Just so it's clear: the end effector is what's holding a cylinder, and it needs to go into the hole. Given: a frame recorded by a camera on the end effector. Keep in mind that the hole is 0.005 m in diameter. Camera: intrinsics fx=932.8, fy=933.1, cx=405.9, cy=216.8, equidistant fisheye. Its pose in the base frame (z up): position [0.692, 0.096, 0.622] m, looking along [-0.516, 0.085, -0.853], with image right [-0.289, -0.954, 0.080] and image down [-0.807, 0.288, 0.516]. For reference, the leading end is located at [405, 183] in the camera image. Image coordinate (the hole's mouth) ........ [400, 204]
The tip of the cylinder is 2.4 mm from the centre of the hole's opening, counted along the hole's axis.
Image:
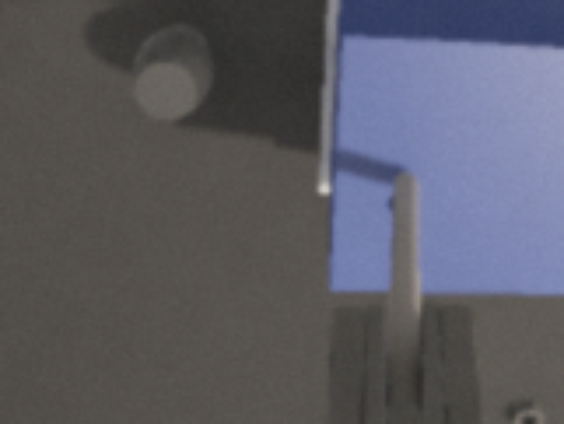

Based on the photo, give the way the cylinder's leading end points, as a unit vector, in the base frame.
[-0.10, -0.06, -0.99]

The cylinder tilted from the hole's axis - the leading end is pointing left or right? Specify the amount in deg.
right, 4 deg

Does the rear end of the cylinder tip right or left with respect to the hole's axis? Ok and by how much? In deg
left, 4 deg

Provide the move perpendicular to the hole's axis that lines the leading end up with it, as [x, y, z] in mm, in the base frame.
[-5.7, 2.7, 0.0]

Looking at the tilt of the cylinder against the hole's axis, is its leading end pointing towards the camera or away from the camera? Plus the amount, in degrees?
away, 5 deg

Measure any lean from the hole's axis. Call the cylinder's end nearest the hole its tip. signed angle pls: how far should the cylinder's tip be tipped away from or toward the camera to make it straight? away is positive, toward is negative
-5°

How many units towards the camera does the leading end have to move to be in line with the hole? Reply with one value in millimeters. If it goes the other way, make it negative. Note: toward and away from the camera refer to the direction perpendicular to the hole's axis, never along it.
-6.1

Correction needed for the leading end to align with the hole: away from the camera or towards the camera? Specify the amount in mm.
away, 6.1 mm

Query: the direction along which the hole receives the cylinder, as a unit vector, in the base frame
[0.00, 0.00, -1.00]

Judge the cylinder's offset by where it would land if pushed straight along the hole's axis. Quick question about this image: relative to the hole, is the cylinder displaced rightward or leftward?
It's displaced rightward.

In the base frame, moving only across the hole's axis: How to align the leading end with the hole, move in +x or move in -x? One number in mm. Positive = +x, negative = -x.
-5.7
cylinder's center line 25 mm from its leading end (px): [405, 244]
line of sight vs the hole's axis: 31 deg
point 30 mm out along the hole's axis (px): [413, 291]
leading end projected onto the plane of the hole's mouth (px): [404, 177]
